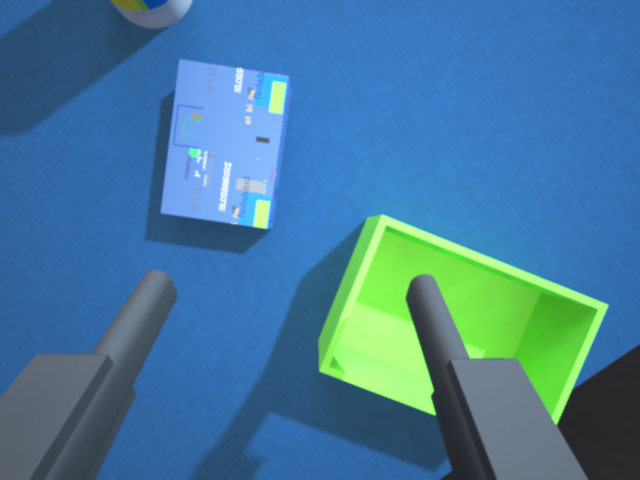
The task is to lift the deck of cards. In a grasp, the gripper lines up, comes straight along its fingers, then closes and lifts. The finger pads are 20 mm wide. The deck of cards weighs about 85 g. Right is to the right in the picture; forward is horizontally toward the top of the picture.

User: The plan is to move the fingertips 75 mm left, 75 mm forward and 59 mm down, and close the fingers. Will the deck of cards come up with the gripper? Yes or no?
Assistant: No

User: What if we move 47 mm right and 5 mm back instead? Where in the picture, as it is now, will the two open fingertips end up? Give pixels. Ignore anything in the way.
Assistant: (281, 295) and (509, 298)
